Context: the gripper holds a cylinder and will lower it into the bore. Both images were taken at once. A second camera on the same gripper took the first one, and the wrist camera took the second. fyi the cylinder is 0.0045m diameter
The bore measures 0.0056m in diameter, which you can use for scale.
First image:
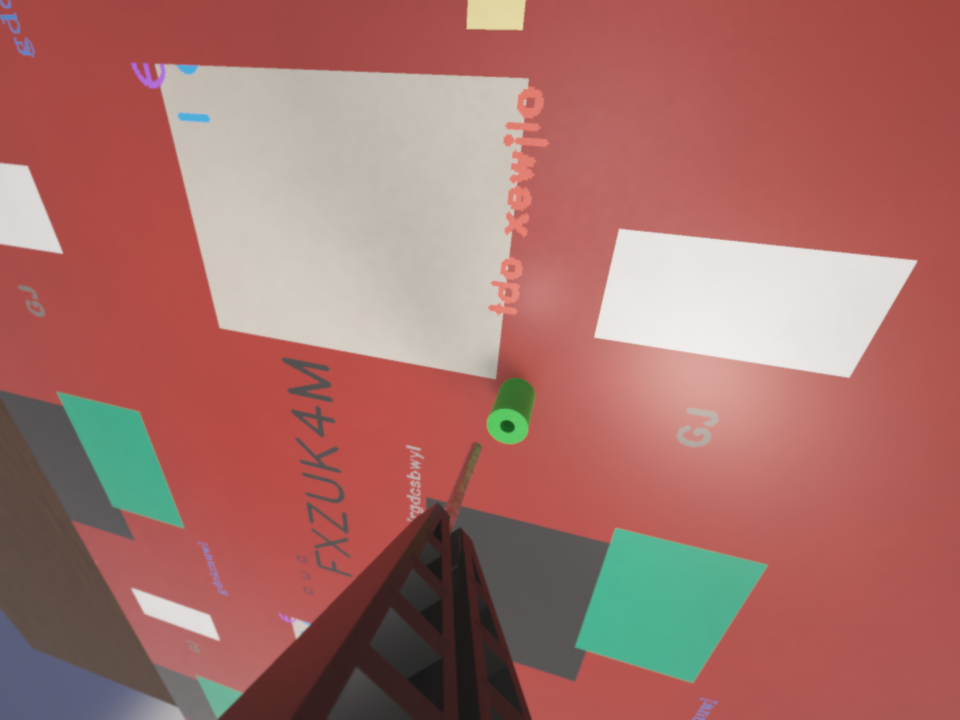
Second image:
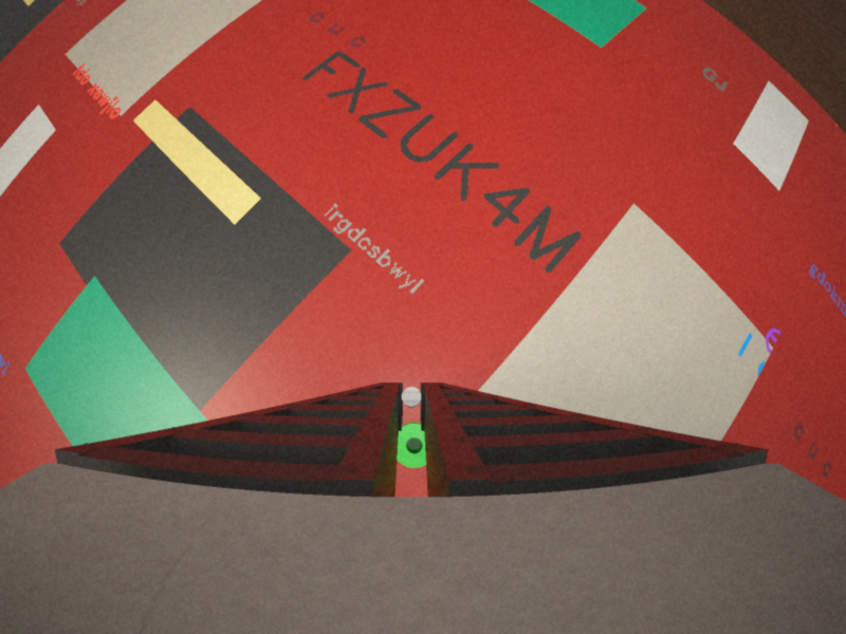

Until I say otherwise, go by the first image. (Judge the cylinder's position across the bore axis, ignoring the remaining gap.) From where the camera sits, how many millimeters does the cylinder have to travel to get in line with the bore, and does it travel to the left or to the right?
8.3 mm, to the right

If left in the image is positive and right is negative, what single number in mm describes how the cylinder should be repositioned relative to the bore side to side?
-8.3 mm

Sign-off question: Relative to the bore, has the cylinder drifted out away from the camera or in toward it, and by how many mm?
Out away from the camera, 12.8 mm

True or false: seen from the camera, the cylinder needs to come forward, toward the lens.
True
